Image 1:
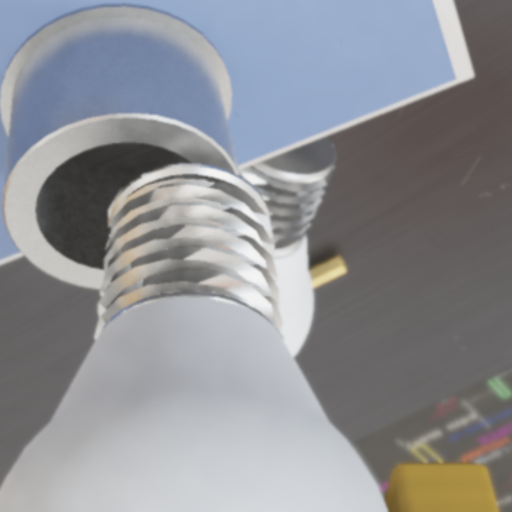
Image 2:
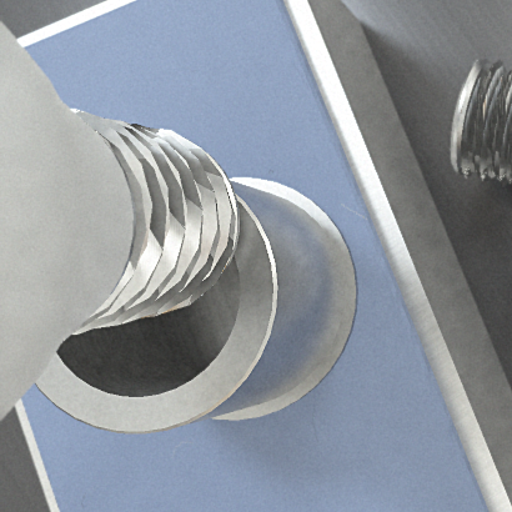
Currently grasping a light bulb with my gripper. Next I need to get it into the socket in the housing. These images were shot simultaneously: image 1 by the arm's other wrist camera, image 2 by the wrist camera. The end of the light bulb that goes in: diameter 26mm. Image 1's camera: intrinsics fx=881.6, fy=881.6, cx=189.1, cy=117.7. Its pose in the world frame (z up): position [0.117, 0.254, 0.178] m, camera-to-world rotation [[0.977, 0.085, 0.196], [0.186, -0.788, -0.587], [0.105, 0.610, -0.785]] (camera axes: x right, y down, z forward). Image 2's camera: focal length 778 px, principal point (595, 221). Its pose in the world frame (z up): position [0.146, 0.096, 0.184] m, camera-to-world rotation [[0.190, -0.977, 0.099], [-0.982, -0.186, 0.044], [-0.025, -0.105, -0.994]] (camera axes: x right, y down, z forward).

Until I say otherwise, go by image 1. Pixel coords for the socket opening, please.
(124, 210)
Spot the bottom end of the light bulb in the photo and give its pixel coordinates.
(189, 219)
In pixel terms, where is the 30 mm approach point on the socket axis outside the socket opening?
(135, 370)
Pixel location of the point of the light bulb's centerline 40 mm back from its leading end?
(189, 456)
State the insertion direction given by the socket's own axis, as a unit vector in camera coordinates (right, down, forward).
[-0.11, -0.61, 0.79]
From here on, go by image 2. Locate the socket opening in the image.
(141, 295)
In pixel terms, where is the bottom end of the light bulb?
(151, 221)
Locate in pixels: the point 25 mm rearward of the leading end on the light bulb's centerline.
(15, 221)
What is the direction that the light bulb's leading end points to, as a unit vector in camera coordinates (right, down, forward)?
[0.00, 0.00, 1.00]
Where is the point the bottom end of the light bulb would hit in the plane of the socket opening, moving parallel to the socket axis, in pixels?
(157, 222)
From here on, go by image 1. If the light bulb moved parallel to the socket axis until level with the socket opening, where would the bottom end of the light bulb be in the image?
(188, 213)
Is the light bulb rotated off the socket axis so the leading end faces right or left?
Right
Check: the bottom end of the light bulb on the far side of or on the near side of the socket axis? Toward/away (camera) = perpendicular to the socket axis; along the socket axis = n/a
Far side
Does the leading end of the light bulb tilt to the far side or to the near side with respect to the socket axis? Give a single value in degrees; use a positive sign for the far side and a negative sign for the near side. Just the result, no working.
-1
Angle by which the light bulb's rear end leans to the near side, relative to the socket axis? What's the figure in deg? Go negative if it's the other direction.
-1
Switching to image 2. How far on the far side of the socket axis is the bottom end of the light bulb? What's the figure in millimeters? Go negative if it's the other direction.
-0.7
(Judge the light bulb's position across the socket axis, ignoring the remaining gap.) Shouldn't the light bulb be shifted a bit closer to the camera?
No
